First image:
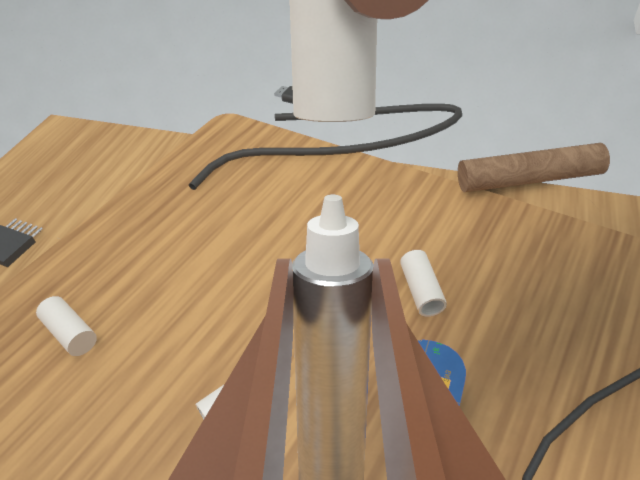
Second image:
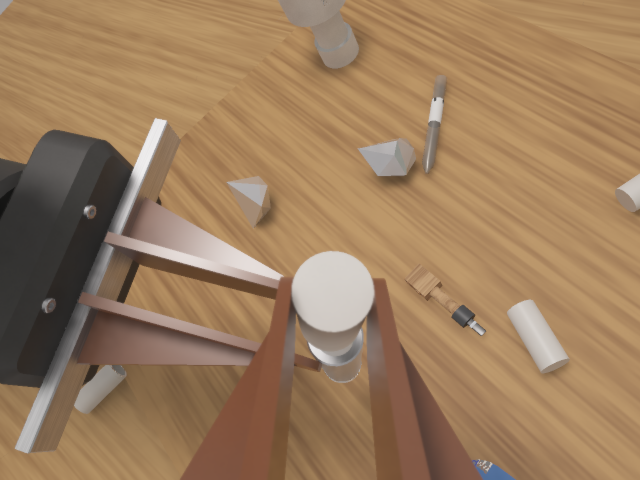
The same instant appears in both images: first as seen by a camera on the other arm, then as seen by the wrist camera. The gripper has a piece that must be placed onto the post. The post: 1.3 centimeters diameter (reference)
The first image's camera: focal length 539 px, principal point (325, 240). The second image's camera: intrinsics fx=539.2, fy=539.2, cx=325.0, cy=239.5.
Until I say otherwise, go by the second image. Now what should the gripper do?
Tilt the piece's back end 3° left, pivoting on its leading end. Then push it straight on.
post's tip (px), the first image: (333, 197)
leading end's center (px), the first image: (334, 114)
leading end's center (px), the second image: (330, 320)
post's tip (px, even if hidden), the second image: (332, 329)
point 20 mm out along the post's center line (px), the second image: (330, 318)
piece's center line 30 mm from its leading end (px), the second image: (332, 298)
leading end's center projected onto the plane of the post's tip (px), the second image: (333, 330)
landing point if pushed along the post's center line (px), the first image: (333, 197)
